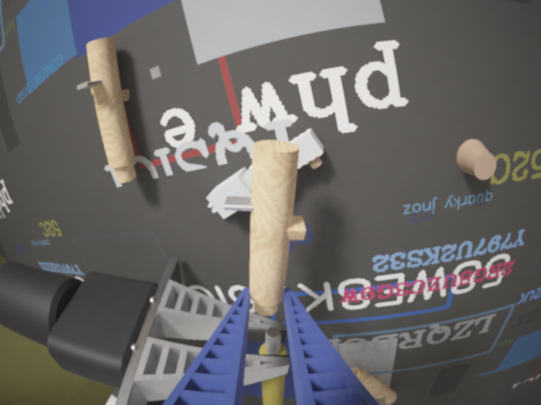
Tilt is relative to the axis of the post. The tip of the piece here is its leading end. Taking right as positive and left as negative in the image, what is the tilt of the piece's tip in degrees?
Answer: -3°
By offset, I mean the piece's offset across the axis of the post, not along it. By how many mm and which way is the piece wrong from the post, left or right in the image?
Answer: 3.6 mm left
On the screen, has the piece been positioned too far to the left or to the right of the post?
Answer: It has been positioned too far to the left.
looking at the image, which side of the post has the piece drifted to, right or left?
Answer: left
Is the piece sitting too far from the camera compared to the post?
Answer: Yes
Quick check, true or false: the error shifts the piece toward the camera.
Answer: False
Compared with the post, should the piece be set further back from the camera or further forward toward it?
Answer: Further forward
